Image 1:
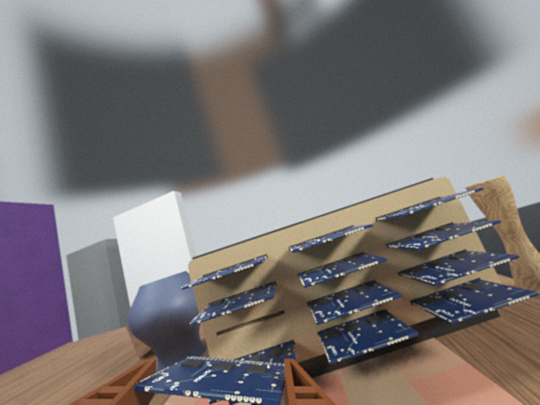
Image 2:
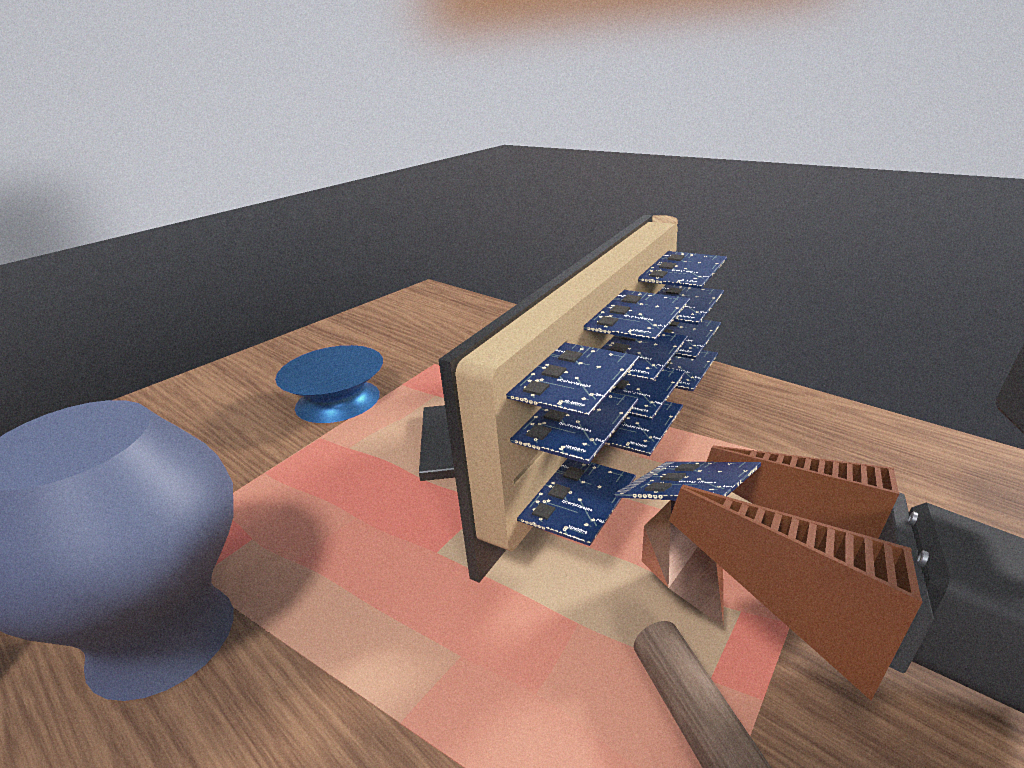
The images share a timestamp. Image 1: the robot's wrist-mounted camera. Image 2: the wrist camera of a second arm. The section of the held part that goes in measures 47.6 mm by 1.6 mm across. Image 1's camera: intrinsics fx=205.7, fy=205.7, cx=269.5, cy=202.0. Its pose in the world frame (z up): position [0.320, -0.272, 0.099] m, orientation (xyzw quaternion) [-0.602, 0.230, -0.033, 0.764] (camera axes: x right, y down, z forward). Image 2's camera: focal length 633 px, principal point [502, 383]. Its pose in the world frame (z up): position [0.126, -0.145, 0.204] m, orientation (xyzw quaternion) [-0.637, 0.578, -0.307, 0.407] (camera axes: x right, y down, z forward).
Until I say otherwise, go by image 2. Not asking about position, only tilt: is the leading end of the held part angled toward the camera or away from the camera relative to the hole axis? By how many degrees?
10.7° away
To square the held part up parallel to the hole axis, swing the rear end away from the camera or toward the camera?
Away
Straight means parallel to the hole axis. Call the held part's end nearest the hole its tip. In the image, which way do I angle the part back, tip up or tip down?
Tip up
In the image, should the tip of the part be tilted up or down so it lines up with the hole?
up
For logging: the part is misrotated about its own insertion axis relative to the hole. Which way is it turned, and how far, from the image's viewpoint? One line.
clockwise 18.4 degrees
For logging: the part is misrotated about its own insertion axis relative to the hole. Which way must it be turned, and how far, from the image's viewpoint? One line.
counterclockwise 18.4 degrees
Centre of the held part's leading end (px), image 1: [237, 361]
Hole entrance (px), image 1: [250, 323]
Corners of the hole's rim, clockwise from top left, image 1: [216, 332], [284, 310], [285, 313], [217, 336]
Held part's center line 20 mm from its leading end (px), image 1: [222, 375]
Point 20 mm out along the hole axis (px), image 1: [245, 337]
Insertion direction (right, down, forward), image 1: [0.05, 0.16, 0.99]
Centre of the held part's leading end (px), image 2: [642, 478]
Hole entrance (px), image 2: [543, 450]
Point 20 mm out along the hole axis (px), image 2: [587, 462]
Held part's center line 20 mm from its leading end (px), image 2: [692, 479]
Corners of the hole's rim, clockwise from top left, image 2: [569, 419], [569, 424], [514, 484], [514, 479]
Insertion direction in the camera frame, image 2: [-0.85, -0.19, 0.49]
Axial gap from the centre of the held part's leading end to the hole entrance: 43 mm
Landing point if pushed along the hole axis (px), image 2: [543, 450]
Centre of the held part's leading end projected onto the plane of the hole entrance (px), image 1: [250, 323]
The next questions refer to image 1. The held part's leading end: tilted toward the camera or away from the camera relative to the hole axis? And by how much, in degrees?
13.4° away
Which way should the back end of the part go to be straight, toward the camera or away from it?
Away from the camera, by 13.4°.
